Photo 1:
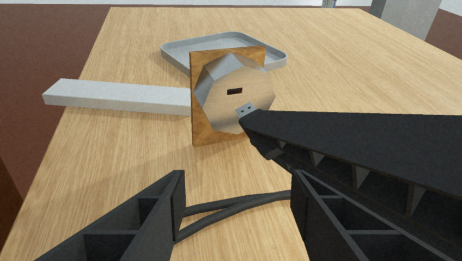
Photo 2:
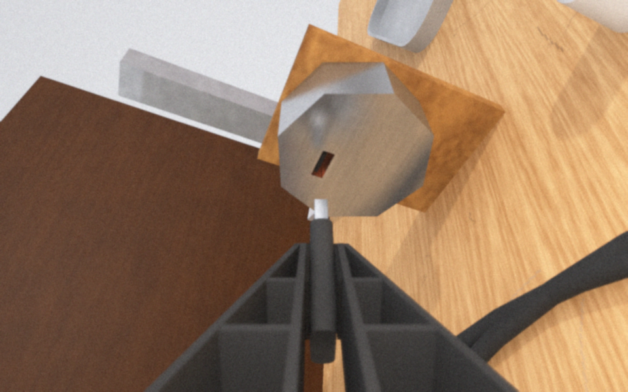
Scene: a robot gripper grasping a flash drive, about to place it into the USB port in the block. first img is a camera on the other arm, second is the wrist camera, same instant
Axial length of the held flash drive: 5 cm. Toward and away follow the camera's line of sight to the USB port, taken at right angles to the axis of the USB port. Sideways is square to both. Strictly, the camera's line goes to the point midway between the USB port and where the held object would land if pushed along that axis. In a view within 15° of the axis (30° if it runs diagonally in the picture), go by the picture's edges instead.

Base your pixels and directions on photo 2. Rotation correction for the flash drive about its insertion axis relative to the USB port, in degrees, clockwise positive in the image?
+23

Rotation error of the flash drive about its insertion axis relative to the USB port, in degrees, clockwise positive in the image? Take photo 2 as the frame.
-23

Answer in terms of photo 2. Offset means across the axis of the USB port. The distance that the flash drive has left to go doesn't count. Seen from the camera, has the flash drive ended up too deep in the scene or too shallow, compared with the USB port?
Too deep

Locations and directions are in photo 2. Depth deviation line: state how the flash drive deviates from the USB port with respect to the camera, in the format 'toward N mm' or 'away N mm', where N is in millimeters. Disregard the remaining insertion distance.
away 2.6 mm

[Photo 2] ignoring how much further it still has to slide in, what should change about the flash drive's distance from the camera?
make it closer

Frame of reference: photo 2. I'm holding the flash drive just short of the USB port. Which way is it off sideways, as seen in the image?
Left.
